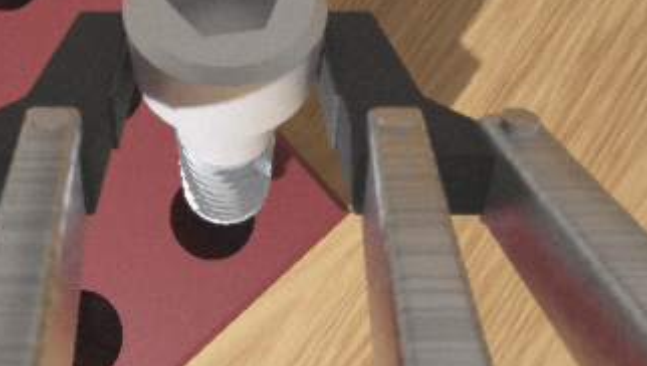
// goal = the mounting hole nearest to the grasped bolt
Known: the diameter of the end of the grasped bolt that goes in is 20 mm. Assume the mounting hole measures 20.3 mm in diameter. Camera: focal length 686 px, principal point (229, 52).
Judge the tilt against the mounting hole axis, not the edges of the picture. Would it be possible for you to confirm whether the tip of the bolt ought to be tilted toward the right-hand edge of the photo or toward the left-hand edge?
It ought to be tilted toward the right-hand edge.
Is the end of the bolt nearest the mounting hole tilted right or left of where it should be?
left
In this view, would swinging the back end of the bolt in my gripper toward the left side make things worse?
No
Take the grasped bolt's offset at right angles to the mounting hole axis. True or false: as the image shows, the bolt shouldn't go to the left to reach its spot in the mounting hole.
False
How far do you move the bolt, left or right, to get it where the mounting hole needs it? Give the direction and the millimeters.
3.9 mm left
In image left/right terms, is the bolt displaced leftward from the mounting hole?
No
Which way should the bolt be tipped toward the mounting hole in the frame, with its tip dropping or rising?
rising
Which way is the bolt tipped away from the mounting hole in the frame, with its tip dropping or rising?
dropping
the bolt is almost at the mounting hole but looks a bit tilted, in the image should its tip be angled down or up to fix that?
its tip should be angled up.
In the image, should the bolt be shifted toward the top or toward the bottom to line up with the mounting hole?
Toward the bottom
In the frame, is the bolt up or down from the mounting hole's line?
It's up from the line in the frame.
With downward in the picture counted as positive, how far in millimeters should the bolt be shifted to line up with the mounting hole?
+7.0 mm
